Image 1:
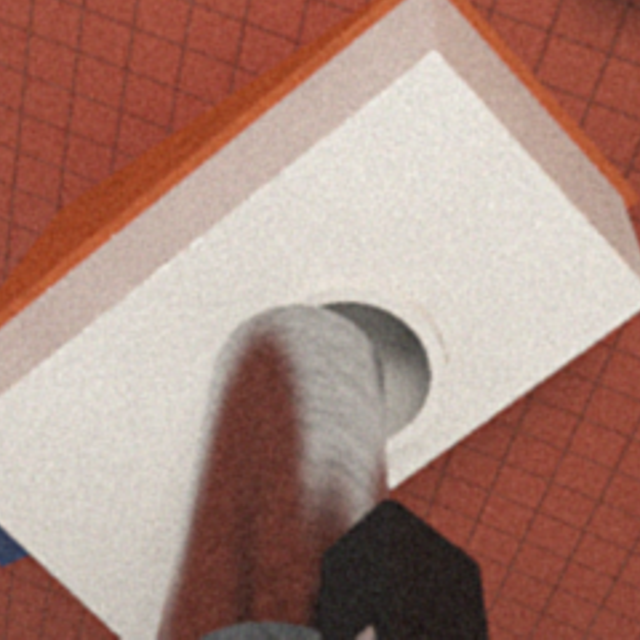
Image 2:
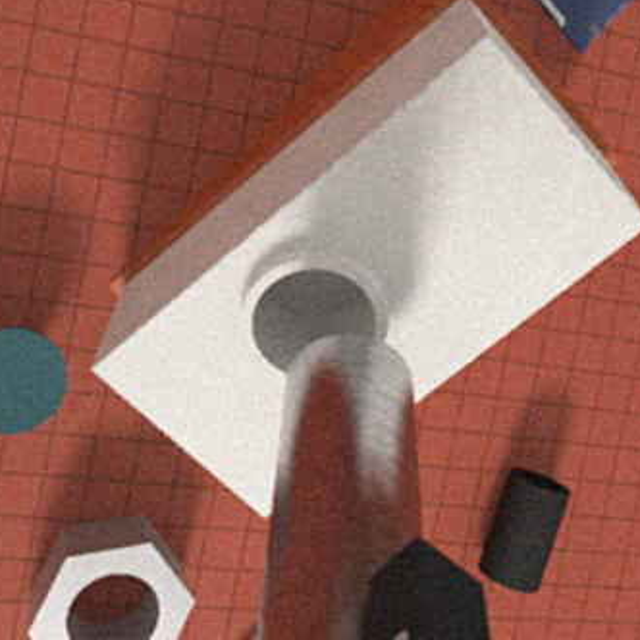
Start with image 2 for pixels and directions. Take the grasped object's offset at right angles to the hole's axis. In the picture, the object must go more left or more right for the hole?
More left
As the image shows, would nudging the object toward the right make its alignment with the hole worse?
Yes
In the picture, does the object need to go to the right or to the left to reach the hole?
It needs to go to the left.
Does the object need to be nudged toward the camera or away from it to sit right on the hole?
Toward it
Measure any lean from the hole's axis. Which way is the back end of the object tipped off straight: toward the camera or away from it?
The back end is tipped away from the camera.
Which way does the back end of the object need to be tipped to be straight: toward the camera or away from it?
The back end needs to be tipped toward the camera.
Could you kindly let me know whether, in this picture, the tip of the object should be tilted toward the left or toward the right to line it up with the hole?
The tip should be tilted toward the left.
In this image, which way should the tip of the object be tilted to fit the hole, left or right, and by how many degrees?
Left, 2 degrees
